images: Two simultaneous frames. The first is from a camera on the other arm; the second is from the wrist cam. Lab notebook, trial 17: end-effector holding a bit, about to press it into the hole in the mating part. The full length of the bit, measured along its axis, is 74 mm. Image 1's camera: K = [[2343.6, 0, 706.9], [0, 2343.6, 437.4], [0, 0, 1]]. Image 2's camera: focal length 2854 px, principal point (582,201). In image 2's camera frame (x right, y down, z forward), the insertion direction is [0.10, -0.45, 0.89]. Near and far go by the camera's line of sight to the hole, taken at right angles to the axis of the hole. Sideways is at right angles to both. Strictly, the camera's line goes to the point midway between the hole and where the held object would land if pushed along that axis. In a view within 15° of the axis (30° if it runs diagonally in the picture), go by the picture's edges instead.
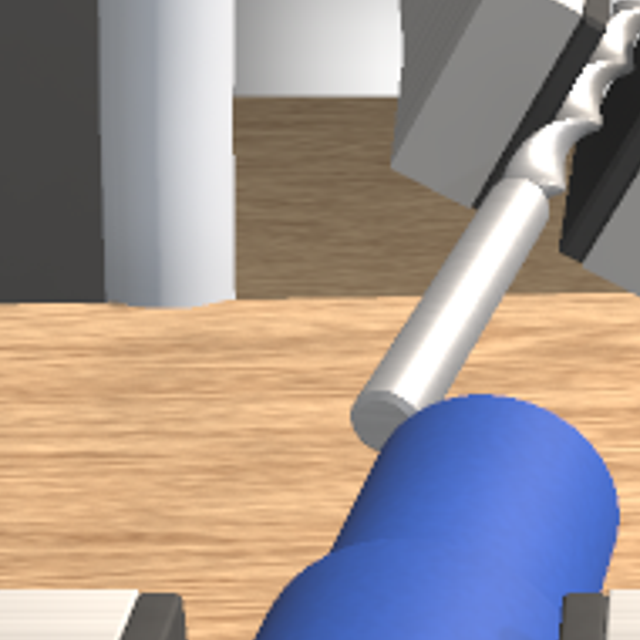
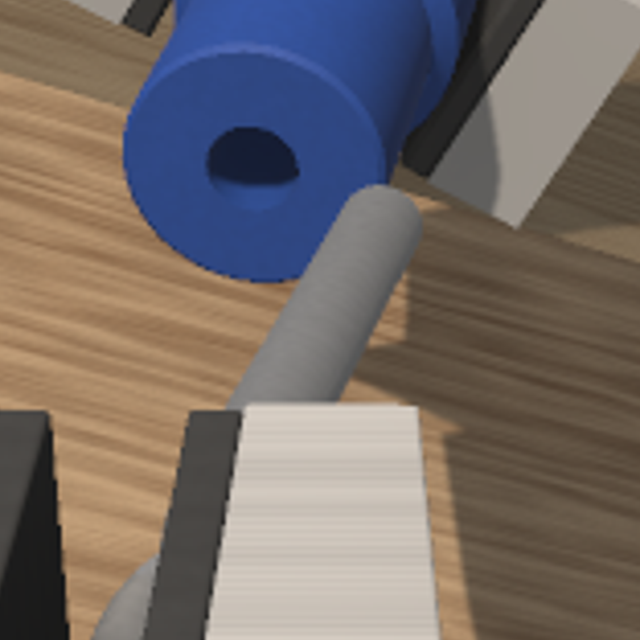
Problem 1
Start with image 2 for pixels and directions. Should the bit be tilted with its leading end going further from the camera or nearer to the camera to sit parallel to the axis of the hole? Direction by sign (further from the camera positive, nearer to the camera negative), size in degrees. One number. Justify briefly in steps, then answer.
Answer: Leading end at (383,221)
20 mm back along its center line: (306,361)
If it were straight, that would be at (322,397)
The difference has a component of 26.3 px nearer to the camera
At about 16.23 px/mm, that's 26.3 / 16.23 = 1.6 mm
Its back end leans asin(1.6 / 20) = 5° that way, so its leading end points further from the camera
Answer: -5
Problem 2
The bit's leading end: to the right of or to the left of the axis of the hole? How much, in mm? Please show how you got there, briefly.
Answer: Leading end at (383,221), hole at (252,168)
Gap along the axis ≈ 3.6 mm
Pushed straight in, it lands at (392,193)
Its miss has a component of 139.9 px to the right
Scale that way ≈ 16.83 px/mm
Offset = 139.9 / 16.83 = 8.3 mm
Answer: Right, 8.3 mm
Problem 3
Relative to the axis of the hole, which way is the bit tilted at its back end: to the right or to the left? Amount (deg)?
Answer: Left, 4°
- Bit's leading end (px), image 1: (383,426)
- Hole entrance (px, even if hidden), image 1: (495,504)
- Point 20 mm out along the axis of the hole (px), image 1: (550,367)
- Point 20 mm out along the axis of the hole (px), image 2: (177,334)
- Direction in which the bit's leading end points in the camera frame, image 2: [0.14, -0.36, 0.92]
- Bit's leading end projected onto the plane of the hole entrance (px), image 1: (370,452)
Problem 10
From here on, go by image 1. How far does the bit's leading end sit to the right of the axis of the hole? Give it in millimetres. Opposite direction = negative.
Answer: -8.5
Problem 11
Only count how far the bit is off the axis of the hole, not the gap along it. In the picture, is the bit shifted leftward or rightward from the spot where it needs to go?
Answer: It's shifted leftward.
